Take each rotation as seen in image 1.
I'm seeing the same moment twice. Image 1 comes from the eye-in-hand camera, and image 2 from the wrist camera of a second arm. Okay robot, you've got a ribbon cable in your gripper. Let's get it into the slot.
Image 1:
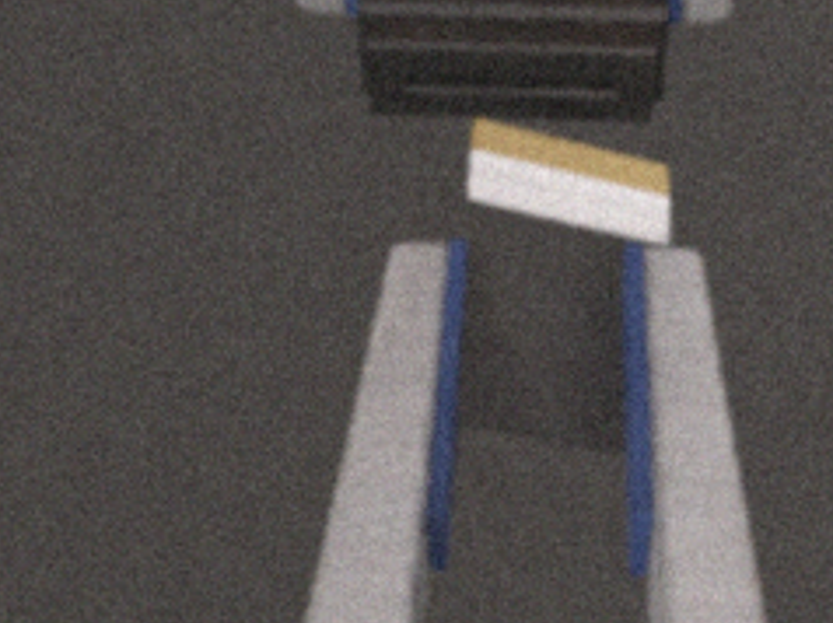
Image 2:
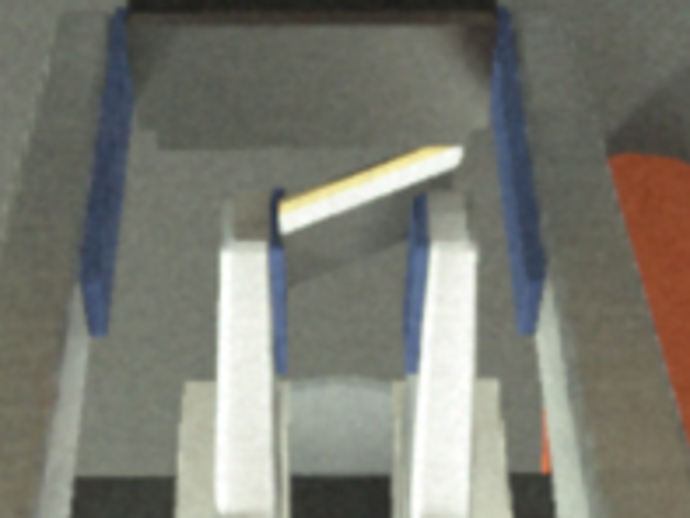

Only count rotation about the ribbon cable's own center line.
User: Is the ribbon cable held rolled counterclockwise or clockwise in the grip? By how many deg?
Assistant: clockwise, 22°
